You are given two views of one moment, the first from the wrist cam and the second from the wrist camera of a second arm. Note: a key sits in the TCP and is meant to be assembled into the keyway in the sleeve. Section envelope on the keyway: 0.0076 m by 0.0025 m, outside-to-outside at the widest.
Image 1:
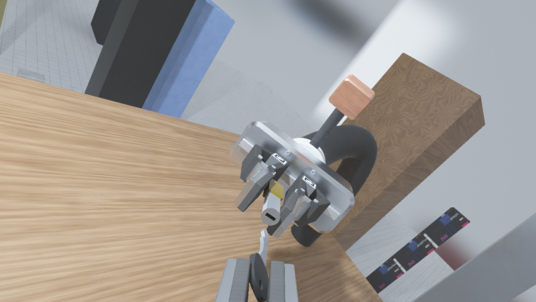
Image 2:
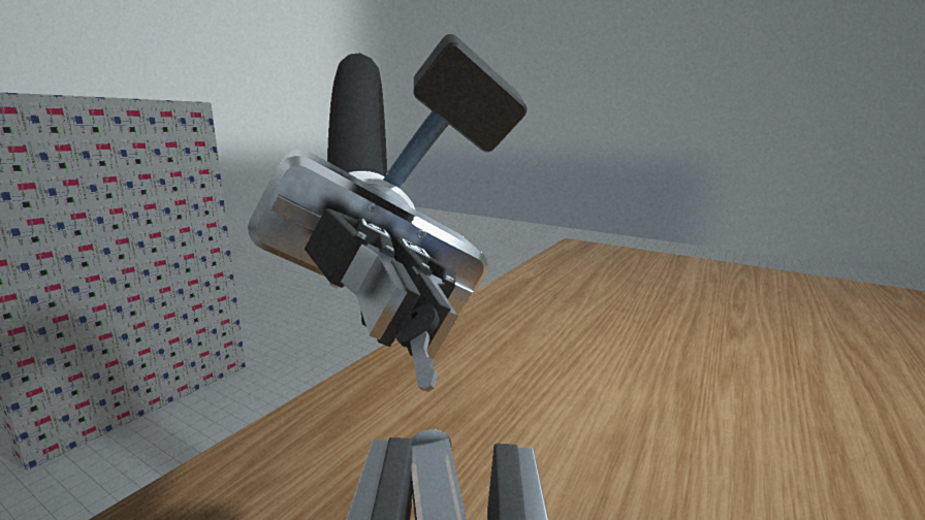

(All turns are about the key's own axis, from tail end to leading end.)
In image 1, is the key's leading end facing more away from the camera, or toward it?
Away
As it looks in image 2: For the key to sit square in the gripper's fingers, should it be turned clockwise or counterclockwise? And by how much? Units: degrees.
25 deg counterclockwise
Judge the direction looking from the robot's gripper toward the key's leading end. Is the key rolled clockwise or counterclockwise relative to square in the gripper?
Counterclockwise
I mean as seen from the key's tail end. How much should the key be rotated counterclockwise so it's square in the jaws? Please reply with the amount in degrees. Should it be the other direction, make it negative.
-25
